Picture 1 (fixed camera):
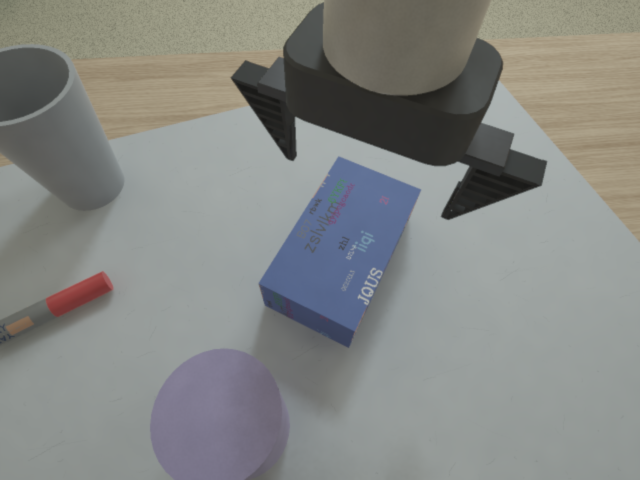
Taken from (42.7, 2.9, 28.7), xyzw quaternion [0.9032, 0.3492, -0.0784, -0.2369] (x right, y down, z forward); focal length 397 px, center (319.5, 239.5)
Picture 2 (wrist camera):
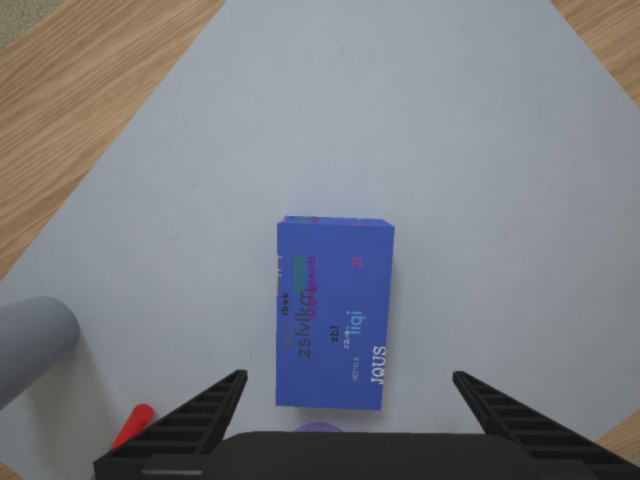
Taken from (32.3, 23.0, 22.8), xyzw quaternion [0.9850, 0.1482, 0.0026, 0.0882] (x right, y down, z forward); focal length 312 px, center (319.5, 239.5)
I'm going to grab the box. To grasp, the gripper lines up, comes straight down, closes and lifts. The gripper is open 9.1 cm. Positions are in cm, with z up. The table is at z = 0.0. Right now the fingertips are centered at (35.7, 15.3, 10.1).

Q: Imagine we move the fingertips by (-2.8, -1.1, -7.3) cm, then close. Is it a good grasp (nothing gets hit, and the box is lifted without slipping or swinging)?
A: No
